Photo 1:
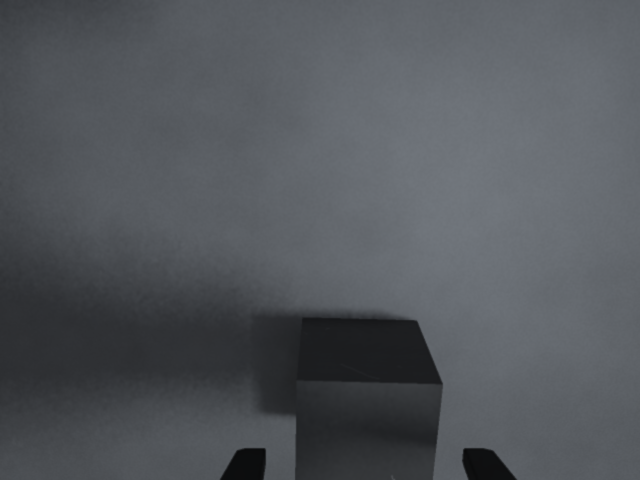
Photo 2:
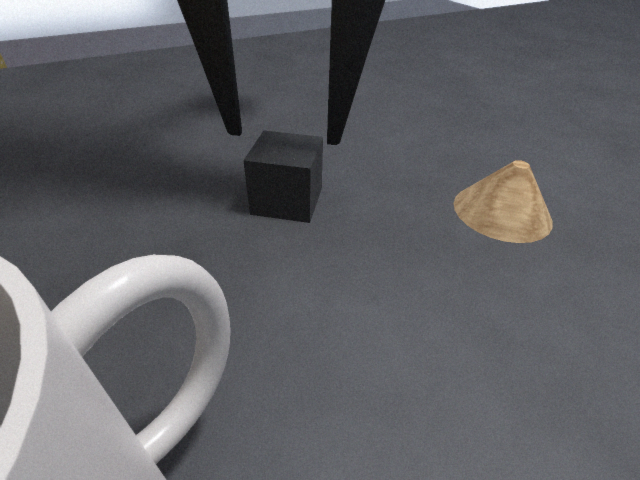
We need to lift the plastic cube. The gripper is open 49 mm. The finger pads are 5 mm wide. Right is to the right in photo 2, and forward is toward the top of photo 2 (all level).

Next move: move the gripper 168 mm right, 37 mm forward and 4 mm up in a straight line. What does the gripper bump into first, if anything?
Nothing
